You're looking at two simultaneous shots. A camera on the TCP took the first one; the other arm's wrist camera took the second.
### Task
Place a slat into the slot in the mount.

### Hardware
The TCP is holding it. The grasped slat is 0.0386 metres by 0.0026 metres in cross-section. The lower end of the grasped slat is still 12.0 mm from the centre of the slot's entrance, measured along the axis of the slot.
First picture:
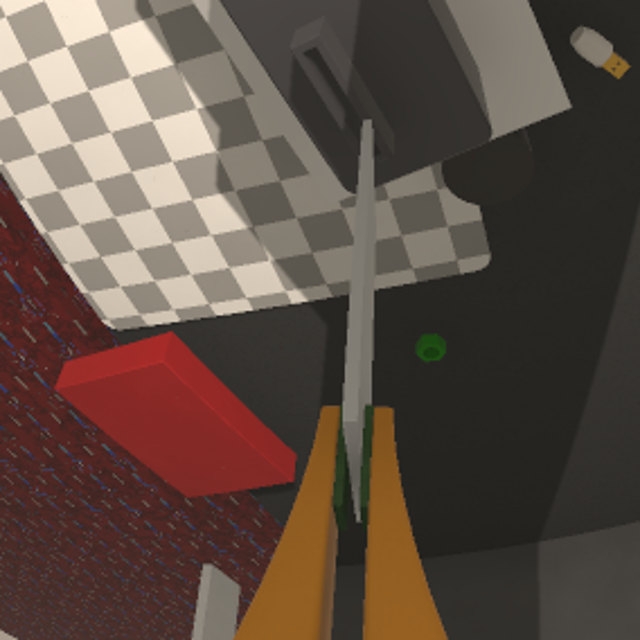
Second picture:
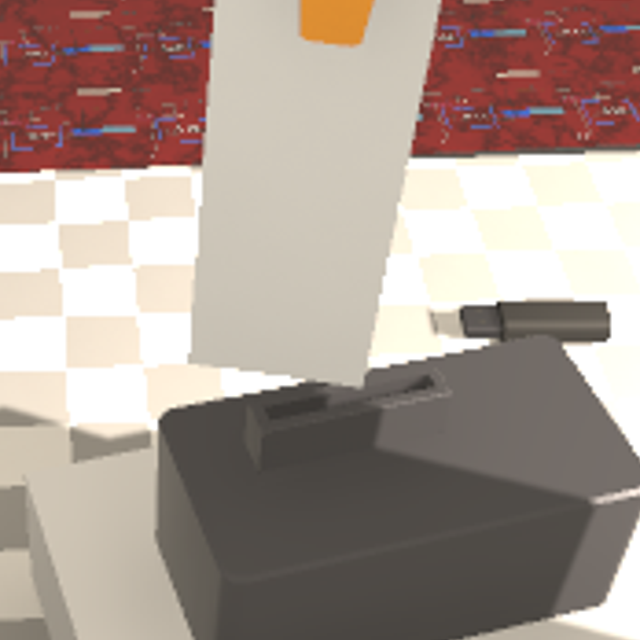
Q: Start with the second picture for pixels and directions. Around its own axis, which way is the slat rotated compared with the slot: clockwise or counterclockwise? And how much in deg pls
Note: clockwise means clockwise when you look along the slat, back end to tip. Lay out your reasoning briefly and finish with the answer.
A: Across its tip, its midline runs from (188, 360) to (362, 384)
Matched to the slot, that would run from (191, 387) to (356, 357)
So it's rolled about 26° clockwise
Answer: clockwise, 26 degrees
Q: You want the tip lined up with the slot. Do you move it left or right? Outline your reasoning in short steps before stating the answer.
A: Tip at (275, 372), slot at (350, 396)
Gap along the axis ≈ 12.0 mm
Pushed straight in, it lands at (271, 410)
Its miss has a component of 77.1 px left
Scale that way ≈ 4.43 px/mm
Offset = 77.1 / 4.43 = 17.4 mm
Answer: right
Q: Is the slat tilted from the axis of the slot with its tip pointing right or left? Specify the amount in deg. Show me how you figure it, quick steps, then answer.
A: Tip at (275, 372)
50 mm back along its center line: (300, 188)
If it were straight, that would be at (295, 187)
The difference has a component of 4.9 px right
At about 5.15 px/mm, that's 4.9 / 5.15 = 1.0 mm
Its back end leans asin(1.0 / 50) = 1° that way, so its tip points left
Answer: left, 1 degree
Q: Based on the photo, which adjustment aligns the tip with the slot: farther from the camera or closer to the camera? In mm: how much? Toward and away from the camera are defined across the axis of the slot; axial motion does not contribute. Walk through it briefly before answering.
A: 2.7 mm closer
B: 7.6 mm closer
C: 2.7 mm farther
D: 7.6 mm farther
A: The second picture: tip at (275, 372), slot at (350, 396)
The first picture: tip at (369, 176), slot at (343, 104)
Let g be the gap along the axis, d the offset away from the second picture's camera, and s the offset to the right in the second picture
s ≈ -17.4 mm
In the second picture it looks 2.8 mm out along the axis: 0.72 g + 0.7 d + 0.02 s = 2.8
In the first picture it looks 10.5 mm across the axis (right is positive): -0.99 d - 0.17 s = 10.5
Solving: g = 11.8 mm, d = -7.6 mm
Answer: D
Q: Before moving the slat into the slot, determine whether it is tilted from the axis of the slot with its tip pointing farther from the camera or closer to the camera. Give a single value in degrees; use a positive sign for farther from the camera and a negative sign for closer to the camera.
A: 0
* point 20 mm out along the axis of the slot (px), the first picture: (338, 141)
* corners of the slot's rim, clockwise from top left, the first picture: (302, 52), (315, 46), (381, 153), (368, 158)
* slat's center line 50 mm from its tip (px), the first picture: (363, 298)
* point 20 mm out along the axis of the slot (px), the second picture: (361, 332)
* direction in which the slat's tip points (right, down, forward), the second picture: [-0.03, 0.65, 0.76]
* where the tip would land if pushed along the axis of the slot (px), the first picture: (371, 153)
